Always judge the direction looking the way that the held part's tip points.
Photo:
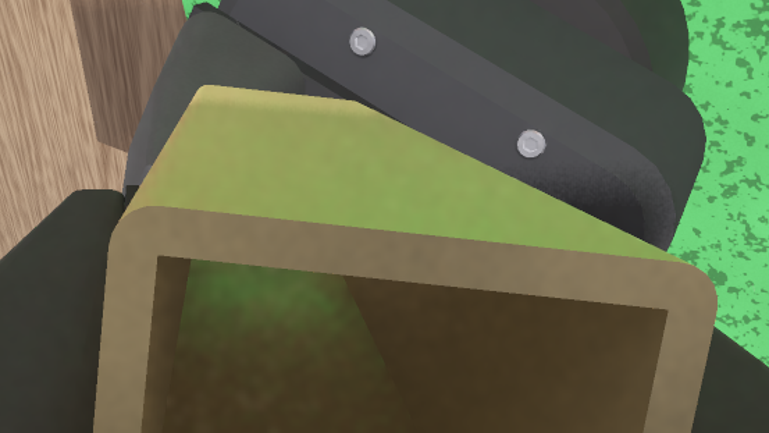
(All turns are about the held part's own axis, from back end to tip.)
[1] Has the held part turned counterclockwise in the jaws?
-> No
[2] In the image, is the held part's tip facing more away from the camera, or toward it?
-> Away
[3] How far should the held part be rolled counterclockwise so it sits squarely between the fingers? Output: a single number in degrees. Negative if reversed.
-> 7
